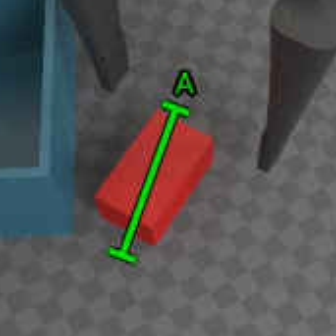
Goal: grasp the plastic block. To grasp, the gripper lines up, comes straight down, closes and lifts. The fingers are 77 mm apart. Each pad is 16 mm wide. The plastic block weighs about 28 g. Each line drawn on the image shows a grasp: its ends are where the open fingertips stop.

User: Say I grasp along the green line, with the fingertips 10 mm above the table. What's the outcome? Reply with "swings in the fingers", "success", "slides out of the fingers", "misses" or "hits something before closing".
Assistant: success
